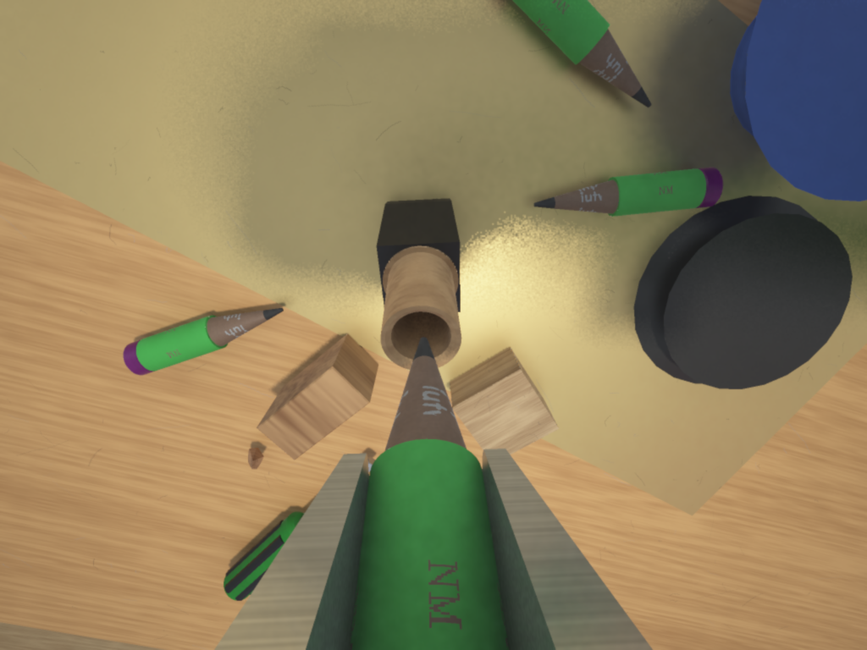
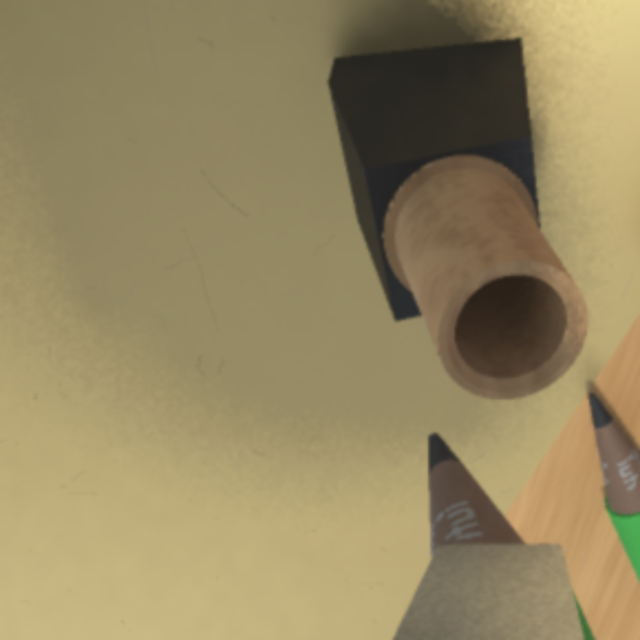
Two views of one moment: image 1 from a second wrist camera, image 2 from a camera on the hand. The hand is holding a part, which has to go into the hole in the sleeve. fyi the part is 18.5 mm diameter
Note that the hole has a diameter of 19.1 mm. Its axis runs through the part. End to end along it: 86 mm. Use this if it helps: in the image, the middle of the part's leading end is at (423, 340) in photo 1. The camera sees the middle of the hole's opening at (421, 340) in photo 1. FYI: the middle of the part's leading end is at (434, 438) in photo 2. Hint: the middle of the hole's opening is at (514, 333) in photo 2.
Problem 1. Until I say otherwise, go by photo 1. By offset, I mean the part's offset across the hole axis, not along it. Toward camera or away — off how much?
18.5 mm toward the camera.
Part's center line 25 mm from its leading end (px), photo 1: (425, 419)
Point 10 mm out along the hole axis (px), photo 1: (421, 360)
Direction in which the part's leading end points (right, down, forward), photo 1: [-0.04, -0.55, 0.83]
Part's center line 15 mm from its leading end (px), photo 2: (457, 501)
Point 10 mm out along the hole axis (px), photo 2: (530, 364)
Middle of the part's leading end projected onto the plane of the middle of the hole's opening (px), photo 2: (401, 350)
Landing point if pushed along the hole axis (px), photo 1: (422, 288)
